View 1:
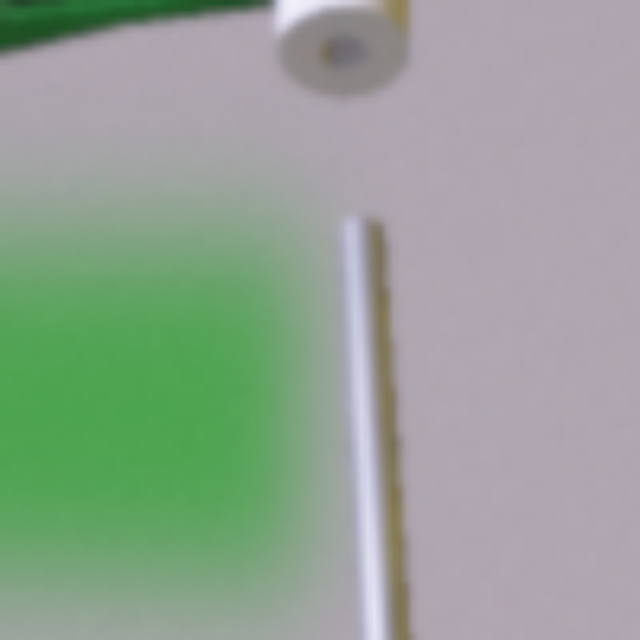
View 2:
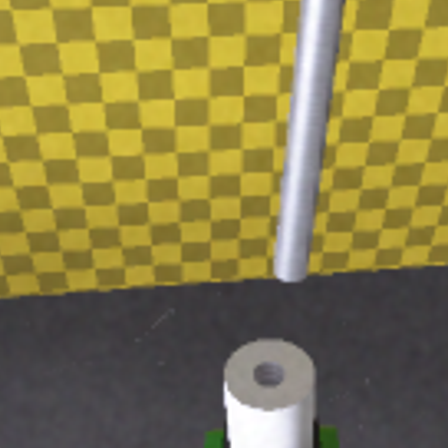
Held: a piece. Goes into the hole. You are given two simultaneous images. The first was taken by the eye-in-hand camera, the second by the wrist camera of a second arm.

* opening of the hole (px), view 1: (343, 52)
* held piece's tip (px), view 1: (361, 229)
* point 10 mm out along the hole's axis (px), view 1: (343, 133)
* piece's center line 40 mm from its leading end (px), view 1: (385, 632)
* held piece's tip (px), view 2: (290, 270)
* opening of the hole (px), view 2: (269, 374)
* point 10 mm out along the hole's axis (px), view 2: (267, 327)
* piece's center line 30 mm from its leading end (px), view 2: (316, 54)
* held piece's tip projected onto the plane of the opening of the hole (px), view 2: (291, 364)
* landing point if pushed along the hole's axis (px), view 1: (359, 75)
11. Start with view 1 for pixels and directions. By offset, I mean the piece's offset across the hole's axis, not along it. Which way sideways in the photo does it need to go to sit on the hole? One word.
left
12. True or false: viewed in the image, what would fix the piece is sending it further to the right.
False
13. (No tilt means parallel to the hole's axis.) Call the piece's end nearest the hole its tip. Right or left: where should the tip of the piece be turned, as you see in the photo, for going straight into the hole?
right
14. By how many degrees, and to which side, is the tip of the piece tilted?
3° to the left
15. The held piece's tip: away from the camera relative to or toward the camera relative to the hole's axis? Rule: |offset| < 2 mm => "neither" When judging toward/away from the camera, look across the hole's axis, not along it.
away
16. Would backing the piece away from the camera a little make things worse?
Yes
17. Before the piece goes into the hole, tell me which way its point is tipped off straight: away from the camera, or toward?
Toward
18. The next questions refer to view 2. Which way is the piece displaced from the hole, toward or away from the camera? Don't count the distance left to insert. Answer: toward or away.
away
